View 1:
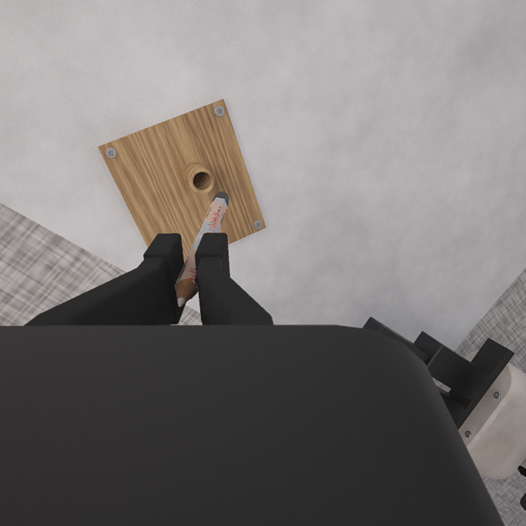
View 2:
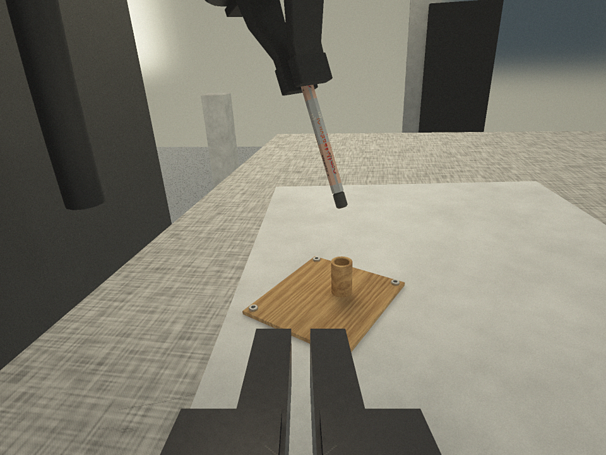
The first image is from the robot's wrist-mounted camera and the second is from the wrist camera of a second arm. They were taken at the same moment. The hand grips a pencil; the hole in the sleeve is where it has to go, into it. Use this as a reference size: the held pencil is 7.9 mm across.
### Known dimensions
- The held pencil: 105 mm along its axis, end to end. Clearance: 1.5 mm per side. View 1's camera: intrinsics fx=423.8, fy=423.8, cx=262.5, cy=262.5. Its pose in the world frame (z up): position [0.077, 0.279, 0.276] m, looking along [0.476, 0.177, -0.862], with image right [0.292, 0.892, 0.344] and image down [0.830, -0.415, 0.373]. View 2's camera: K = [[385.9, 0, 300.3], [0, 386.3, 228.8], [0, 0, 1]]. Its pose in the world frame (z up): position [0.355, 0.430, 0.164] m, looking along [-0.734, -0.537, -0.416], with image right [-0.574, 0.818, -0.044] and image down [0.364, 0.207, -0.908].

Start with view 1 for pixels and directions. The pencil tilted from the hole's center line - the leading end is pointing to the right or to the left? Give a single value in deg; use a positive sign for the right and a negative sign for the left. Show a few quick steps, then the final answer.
Leading end at [222, 198]
50 mm back along its center line: [207, 234]
If it were straight, that would be at [253, 227]
The difference has a component of 44.1 px to the left
At about 2.38 px/mm, that's 44.1 / 2.38 = 18.5 mm
Its back end leans asin(18.5 / 50) = 22° that way, so its leading end points to the right
Final answer: 22
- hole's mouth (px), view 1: [202, 181]
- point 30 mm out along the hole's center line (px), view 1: [214, 192]
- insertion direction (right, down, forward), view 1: [-0.34, -0.37, 0.86]
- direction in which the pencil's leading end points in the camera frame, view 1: [0.03, -0.43, 0.90]
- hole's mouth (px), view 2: [341, 261]
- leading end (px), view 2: [342, 207]
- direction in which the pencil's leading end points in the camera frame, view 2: [0.29, 0.95, 0.13]
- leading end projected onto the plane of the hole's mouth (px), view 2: [342, 262]
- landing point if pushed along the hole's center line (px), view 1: [203, 181]
